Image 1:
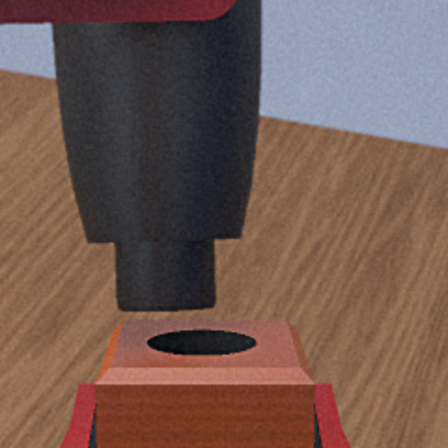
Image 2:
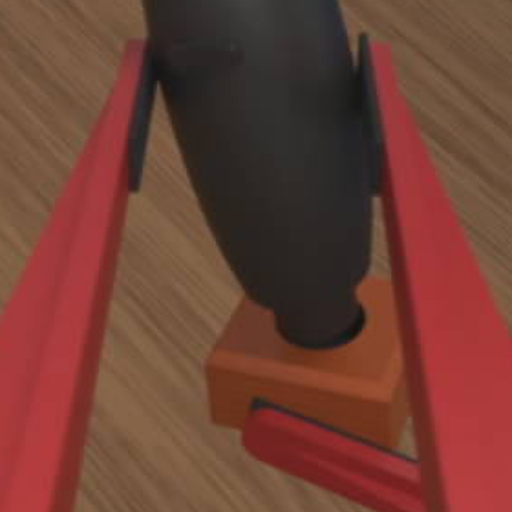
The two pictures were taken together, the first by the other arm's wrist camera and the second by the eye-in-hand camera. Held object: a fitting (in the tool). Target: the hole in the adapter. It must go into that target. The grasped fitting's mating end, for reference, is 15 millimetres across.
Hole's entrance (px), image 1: [201, 342]
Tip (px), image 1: [166, 308]
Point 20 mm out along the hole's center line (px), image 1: [201, 211]
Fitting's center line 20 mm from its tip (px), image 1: [162, 174]
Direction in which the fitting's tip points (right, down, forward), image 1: [0.03, 1.00, 0.05]
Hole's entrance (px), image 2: [320, 318]
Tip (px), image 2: [317, 314]
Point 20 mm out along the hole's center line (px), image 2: [314, 227]
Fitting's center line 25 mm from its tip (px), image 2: [287, 195]
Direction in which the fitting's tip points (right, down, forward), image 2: [0.21, 0.90, 0.37]
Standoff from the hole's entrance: 5.5 mm
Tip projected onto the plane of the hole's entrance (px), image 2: [319, 339]
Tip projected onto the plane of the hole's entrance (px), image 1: [166, 344]
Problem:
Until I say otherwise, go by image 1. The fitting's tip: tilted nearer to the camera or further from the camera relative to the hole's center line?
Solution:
Nearer
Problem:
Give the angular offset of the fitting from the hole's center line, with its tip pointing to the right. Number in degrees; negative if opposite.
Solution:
2
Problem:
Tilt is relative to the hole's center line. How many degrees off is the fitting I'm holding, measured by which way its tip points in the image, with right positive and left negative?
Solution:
2°
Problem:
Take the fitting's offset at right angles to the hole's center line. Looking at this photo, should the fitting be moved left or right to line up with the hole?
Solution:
It should be moved right.
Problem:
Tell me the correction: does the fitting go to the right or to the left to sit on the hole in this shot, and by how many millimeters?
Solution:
To the right, 5.3 millimeters
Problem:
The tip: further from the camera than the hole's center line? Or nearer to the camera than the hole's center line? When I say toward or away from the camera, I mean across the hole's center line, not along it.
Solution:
Nearer
